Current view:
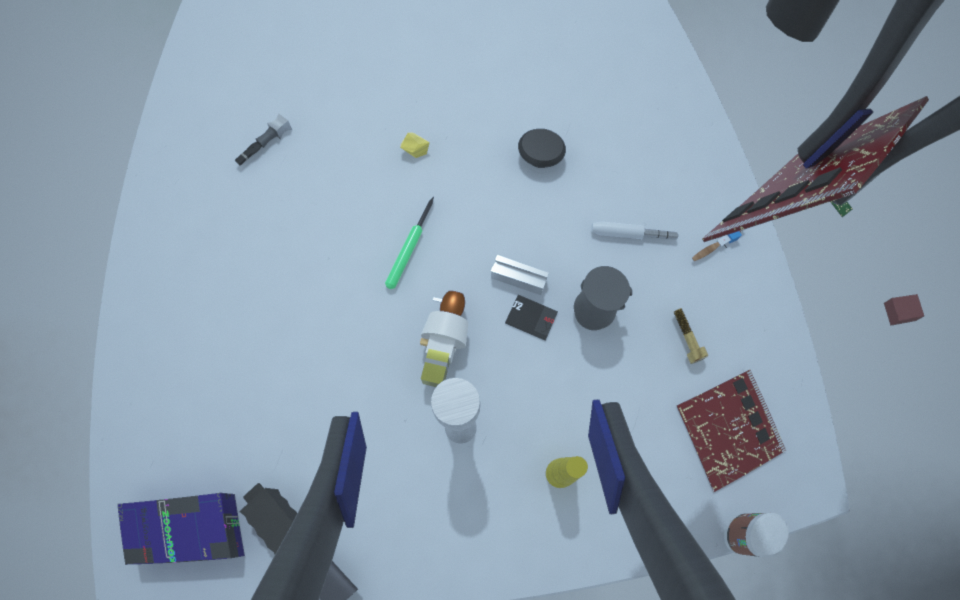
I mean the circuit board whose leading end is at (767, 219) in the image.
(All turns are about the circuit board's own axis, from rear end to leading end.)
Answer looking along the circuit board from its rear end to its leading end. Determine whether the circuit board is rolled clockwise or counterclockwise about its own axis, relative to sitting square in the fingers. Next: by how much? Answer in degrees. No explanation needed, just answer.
18° counterclockwise
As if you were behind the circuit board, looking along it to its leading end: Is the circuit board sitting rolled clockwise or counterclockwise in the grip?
counterclockwise
